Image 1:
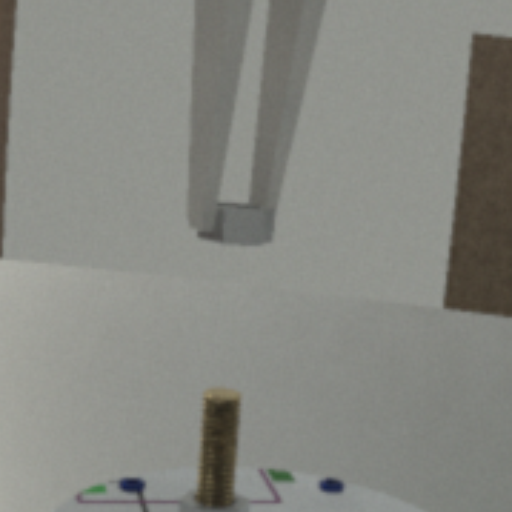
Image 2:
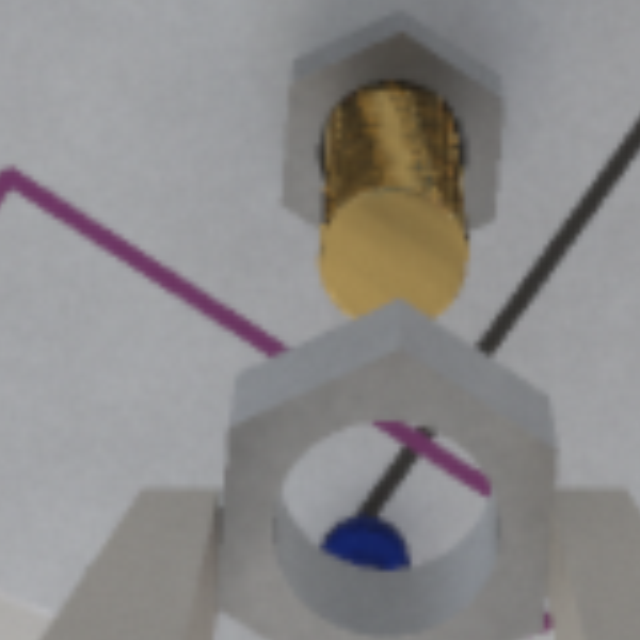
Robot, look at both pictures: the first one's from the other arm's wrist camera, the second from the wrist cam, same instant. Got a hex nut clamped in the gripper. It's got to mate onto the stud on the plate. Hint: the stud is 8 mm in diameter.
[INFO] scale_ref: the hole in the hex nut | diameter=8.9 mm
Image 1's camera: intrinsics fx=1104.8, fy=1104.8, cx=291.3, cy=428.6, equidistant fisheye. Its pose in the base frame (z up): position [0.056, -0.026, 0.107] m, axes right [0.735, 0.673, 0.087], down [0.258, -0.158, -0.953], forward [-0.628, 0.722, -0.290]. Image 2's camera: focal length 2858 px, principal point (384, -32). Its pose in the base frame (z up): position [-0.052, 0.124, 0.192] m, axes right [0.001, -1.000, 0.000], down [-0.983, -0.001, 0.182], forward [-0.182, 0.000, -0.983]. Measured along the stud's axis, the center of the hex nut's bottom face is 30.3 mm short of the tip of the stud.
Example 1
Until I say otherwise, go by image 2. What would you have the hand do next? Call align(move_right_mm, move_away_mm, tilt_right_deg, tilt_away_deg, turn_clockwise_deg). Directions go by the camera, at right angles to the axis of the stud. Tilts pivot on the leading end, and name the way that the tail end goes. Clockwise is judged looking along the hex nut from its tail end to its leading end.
align(0.4, 0.0, 0, 0, 0)
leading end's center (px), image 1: (235, 240)
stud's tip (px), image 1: (222, 392)
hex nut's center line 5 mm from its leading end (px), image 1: (237, 215)
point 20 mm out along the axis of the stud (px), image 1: (229, 293)
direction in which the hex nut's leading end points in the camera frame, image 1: [-0.09, 0.95, 0.29]
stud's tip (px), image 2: (393, 260)
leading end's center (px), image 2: (386, 468)
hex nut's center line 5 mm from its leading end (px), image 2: (386, 513)
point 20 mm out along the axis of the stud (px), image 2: (395, 386)
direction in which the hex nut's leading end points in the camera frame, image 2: [0.00, -0.18, 0.98]
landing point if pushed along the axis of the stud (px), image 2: (385, 260)
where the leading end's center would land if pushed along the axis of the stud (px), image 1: (224, 392)
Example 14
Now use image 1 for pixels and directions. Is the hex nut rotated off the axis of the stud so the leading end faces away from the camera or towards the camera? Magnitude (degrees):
0°
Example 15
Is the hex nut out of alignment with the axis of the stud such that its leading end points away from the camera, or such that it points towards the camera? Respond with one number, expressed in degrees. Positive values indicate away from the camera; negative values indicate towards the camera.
0
